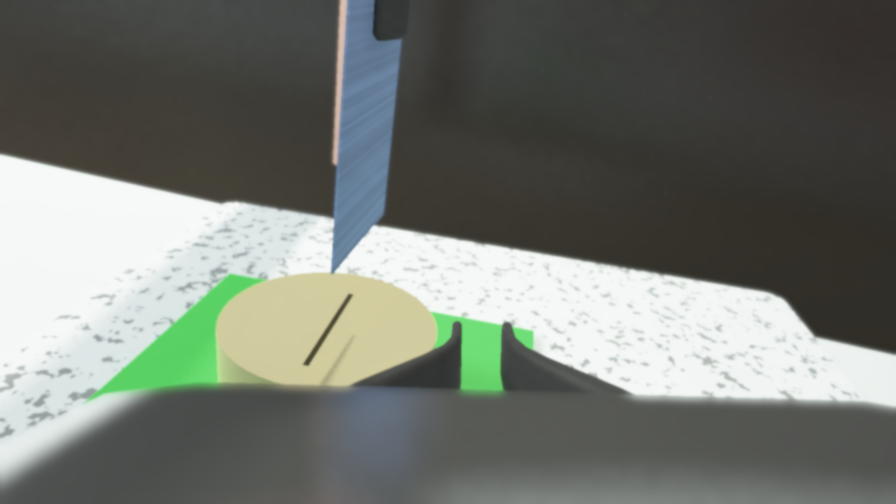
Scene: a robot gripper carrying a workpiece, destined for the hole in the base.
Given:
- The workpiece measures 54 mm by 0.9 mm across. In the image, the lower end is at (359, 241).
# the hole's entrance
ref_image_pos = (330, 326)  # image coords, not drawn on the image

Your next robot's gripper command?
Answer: Tilt the workpiece's top 2.4° away from the camera, pivoting on its lower end. Turn it 3.2° counterclockwise, as seen from its top. Move the workpiece 8.9 mm left and 5.6 mm away from the camera. Then push it straight in.

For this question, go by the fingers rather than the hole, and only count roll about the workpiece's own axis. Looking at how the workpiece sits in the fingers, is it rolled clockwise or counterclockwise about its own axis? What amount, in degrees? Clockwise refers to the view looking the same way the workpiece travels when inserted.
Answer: counterclockwise, 17.5°

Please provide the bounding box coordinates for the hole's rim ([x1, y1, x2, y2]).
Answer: [302, 293, 353, 366]

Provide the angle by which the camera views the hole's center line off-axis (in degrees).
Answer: 57.5°

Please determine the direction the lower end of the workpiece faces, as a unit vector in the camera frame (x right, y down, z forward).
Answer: [-0.14, 0.88, 0.45]

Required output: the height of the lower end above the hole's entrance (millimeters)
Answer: 40.4 mm

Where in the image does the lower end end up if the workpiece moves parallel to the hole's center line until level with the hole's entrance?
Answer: (353, 334)

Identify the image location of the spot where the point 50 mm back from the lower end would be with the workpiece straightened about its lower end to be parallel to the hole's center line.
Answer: (369, 102)

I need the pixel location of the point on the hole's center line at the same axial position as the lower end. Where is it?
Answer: (335, 233)
